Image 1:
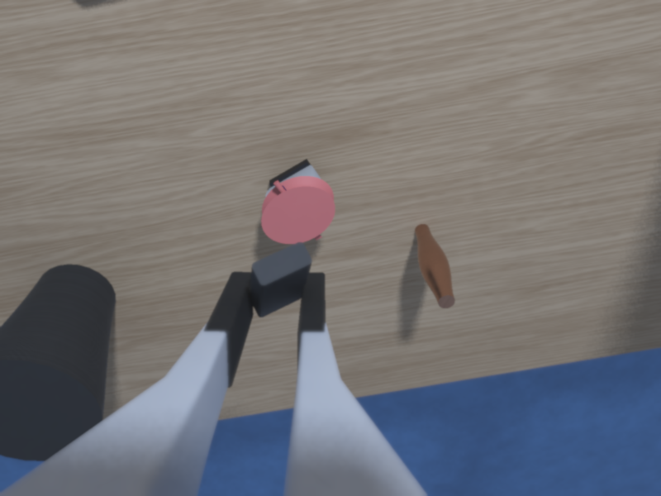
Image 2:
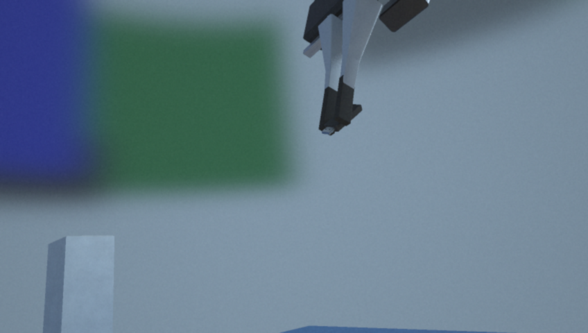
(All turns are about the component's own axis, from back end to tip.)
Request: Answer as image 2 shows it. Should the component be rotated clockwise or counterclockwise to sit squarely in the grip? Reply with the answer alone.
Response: counterclockwise

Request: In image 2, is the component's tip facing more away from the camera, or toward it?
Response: toward
